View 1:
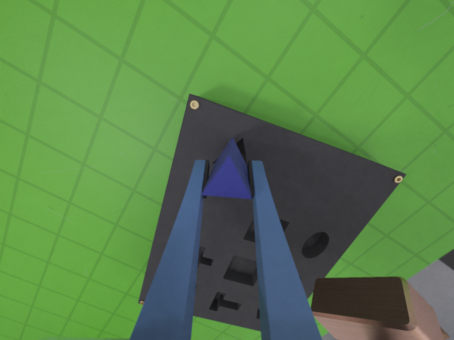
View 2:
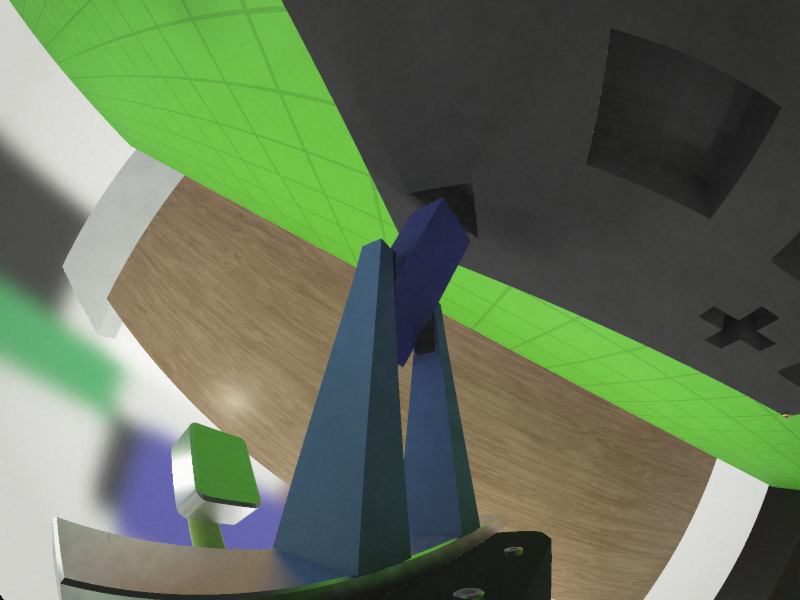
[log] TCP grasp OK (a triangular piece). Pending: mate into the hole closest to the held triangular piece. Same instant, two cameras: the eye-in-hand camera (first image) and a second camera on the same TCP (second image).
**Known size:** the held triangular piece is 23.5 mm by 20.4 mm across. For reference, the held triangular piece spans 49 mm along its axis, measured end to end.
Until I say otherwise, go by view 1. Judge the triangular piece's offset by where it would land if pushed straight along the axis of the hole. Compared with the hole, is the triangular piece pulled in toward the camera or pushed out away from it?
Pulled in
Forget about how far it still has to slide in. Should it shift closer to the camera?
No
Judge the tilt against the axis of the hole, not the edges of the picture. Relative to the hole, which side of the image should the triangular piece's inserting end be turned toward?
Left
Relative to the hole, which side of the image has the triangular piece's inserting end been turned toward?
Right
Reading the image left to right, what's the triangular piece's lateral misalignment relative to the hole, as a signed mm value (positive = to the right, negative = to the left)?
-2.2 mm
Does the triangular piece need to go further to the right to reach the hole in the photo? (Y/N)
Y
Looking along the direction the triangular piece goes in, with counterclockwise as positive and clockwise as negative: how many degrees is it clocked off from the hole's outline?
16°
